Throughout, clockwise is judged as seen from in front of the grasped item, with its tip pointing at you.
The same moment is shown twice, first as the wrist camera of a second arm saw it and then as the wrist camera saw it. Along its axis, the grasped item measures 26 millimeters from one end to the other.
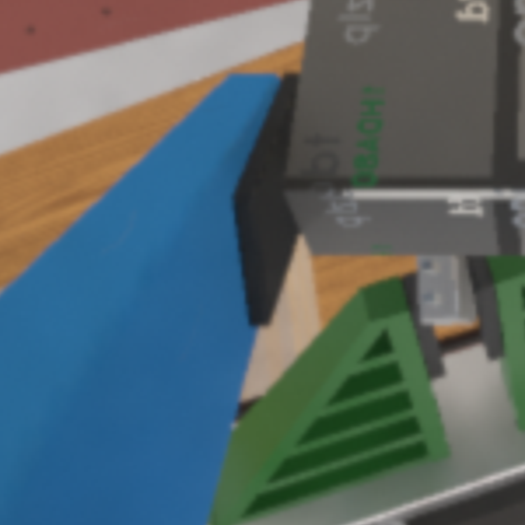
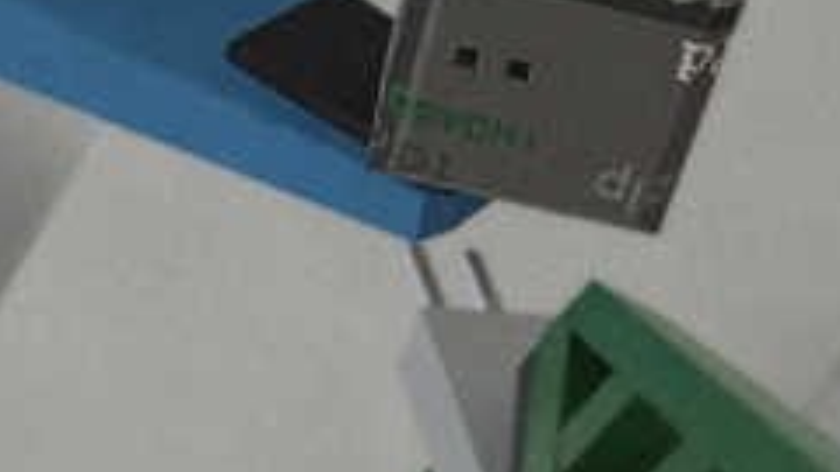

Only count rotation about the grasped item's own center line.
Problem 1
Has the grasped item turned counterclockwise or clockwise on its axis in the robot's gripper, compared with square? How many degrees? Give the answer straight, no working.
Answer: Clockwise, 13 degrees
